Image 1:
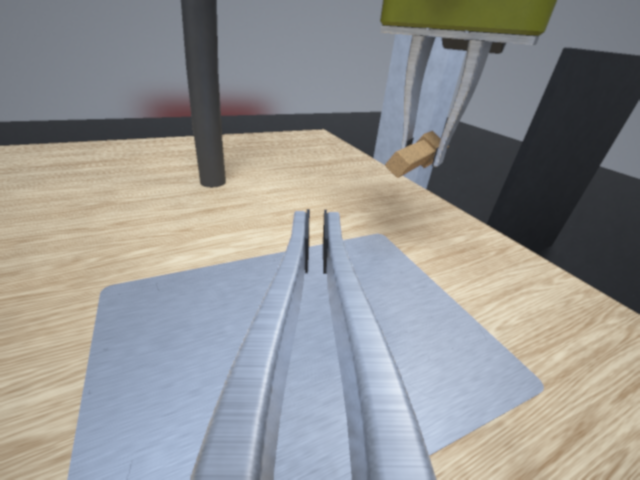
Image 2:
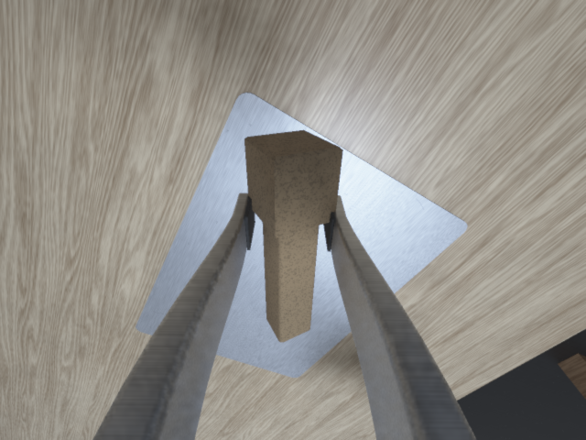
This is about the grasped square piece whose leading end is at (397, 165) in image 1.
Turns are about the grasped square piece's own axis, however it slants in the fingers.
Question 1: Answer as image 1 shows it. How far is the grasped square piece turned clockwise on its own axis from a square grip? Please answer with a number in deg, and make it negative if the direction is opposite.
28
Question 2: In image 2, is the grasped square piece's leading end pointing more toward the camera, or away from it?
away
